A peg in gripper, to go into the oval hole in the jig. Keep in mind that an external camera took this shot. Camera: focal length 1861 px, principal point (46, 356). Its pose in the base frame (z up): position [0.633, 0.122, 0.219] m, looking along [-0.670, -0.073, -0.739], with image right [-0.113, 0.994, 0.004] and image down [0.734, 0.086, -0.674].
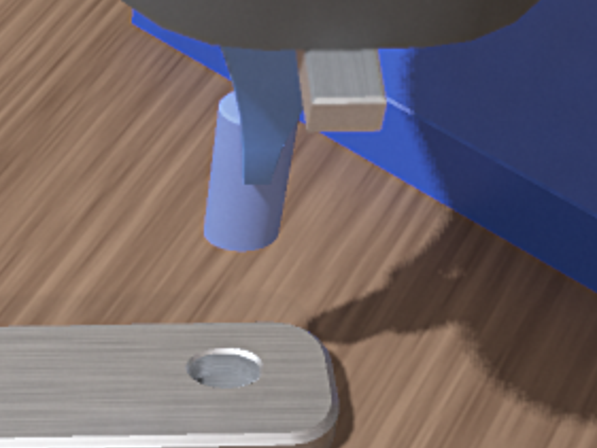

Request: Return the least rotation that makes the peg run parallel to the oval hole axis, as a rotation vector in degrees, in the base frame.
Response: [1, -8, 0]
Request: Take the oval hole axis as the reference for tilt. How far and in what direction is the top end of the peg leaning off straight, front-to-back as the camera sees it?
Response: 8° toward the camera
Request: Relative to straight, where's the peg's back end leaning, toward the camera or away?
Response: It's leaning toward the camera.
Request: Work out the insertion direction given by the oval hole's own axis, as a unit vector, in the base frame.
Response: [0.00, 0.00, -1.00]
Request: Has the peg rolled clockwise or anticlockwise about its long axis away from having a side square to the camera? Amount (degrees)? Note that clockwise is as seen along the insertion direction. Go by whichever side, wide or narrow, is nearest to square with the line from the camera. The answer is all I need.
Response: 12° anticlockwise
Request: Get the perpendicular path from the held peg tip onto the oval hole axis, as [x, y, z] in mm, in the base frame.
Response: [-0.1, -0.1, 0.0]
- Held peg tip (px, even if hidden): (240, 233)
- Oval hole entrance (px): (225, 367)
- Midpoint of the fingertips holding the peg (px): (252, 152)
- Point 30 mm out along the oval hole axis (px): (237, 253)
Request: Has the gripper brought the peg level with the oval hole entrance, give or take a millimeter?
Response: No
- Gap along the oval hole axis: 3.50 cm
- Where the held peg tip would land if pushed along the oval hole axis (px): (225, 368)
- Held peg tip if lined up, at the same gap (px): (240, 233)
